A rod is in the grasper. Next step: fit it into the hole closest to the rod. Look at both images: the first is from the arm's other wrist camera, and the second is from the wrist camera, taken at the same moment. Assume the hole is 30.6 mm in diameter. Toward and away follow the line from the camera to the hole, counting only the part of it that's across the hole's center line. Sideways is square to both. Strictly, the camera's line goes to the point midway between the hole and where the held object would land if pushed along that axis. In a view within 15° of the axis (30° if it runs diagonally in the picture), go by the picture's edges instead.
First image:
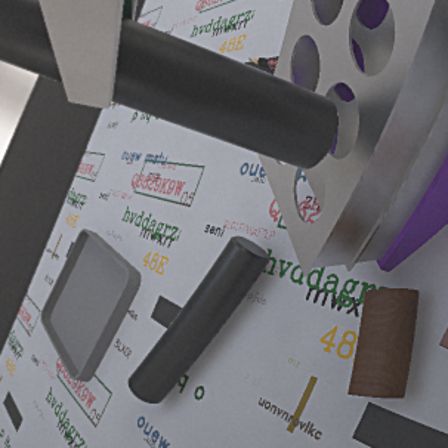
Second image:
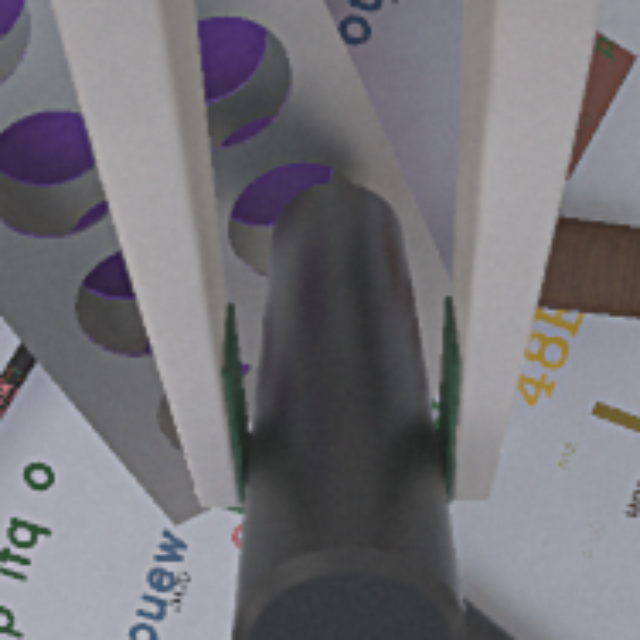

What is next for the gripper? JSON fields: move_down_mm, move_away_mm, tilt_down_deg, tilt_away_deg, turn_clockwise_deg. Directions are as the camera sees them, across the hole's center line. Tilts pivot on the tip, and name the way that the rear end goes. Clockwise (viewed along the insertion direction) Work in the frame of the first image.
{"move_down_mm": -5.4, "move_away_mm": 3.9, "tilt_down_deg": 18, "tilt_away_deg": 3, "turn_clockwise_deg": 0}
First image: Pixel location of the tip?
(319, 134)
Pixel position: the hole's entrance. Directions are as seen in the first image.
(338, 120)
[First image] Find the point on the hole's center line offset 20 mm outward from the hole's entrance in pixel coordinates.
(295, 120)
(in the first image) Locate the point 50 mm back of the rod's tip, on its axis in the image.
(204, 91)
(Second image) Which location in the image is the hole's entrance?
(295, 222)
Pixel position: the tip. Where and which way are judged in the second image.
(337, 241)
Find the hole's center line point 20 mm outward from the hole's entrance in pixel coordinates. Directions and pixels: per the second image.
(317, 270)
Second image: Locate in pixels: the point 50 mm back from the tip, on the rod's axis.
(340, 347)
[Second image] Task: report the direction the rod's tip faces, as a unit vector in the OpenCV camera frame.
[0.00, -0.58, 0.82]
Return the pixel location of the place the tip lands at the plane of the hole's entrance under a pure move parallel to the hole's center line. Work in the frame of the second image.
(324, 215)
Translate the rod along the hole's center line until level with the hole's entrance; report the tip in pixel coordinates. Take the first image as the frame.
(343, 134)
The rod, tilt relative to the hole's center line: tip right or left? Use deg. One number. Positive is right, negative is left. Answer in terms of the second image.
9
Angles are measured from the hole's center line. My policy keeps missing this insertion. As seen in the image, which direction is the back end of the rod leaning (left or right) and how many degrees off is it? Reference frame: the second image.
Left, 9 degrees
